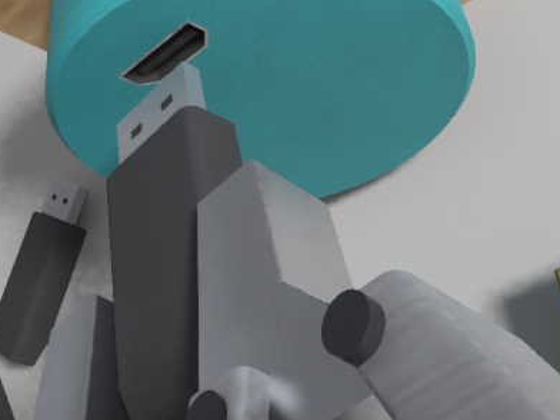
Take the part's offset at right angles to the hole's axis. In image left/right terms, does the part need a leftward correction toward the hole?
No
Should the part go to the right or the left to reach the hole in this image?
The right
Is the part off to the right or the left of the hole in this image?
The left
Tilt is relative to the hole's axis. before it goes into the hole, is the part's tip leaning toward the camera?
no
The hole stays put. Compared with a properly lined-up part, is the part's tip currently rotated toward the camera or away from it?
The tip is rotated 7° away from the camera.
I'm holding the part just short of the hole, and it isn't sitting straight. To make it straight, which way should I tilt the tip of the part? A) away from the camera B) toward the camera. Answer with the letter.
B
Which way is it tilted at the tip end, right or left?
left
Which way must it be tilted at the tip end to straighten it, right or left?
right
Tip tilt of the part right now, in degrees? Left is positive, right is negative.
+4°
